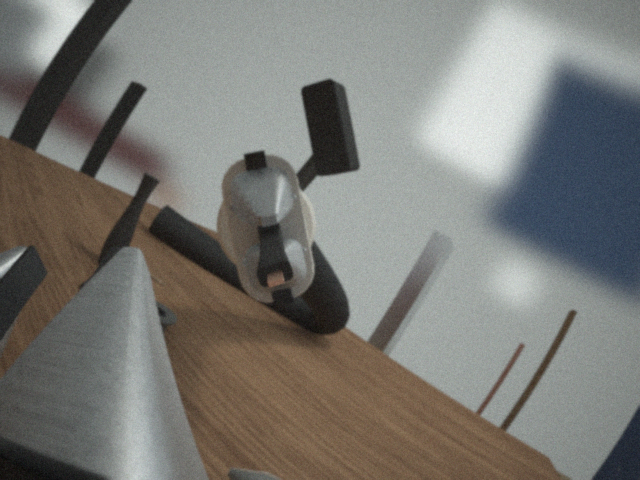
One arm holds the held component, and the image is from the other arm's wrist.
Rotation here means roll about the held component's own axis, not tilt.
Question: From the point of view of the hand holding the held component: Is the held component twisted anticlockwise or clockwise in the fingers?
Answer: clockwise
